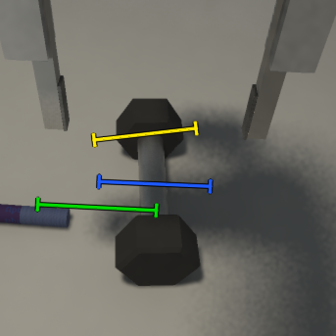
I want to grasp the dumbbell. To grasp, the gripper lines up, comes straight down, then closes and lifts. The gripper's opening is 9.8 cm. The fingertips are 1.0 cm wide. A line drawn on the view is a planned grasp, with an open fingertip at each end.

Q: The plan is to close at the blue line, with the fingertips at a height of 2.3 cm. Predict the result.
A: It's held firmly, and lifts cleanly.
